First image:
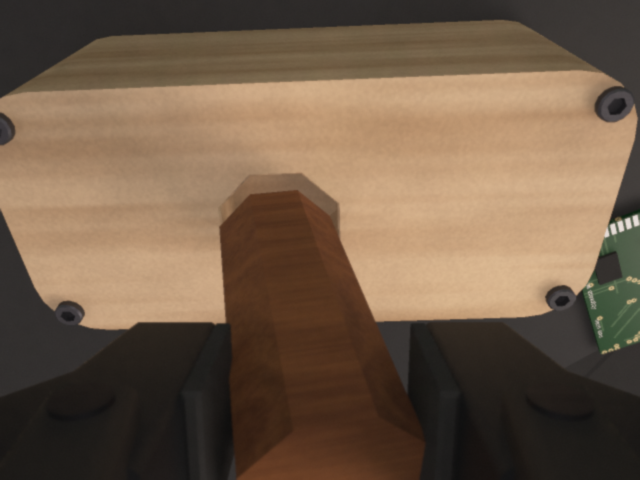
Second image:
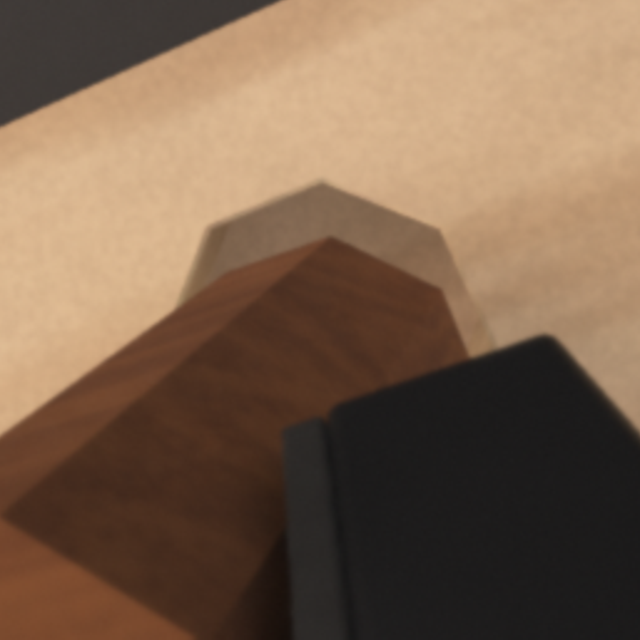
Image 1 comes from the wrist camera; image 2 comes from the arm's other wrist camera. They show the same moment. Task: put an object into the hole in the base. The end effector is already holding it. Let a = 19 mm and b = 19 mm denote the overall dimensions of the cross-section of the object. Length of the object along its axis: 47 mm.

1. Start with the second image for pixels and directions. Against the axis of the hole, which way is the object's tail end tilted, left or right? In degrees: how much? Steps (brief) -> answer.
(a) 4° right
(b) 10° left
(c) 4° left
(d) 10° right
Tip at [331, 386]
30 mm back along its center line: [177, 586]
If it were straight, that would be at [292, 545]
The difference has a component of 116.5 px left
At about 22.11 px/mm, that's 116.5 / 22.11 = 5.3 mm
Its tail end leans asin(5.3 / 30) = 10° that way, so its tip points right
Answer: b

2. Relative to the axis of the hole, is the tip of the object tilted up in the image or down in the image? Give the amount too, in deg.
Up, 5°

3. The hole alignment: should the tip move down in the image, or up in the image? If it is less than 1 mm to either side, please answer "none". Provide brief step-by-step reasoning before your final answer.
Tip at [331, 386], hole at [325, 343]
Gap along the axis ≈ 7.0 mm
Pushed straight in, it lands at [336, 363]
Its miss has a component of 19.6 px down in the image
Scale that way ≈ 13.76 px/mm
Offset = 19.6 / 13.76 = 1.4 mm
Answer: Up
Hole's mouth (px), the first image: [280, 227]
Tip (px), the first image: [276, 240]
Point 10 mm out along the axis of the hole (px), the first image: [276, 258]
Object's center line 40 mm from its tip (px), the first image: [321, 428]
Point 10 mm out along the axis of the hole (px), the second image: [316, 374]
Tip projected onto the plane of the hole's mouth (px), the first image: [279, 220]

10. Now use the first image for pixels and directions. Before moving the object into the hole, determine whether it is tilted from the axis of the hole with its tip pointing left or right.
Left
